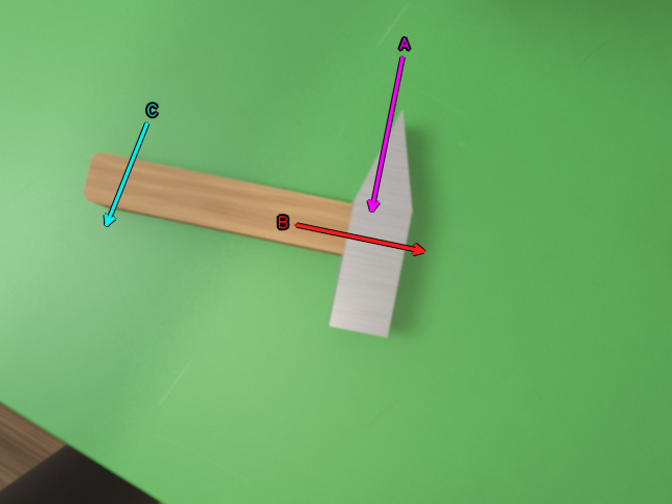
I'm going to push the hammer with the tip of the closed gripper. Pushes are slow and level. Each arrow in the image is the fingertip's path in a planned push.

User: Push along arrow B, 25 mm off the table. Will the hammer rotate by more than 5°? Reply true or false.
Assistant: false
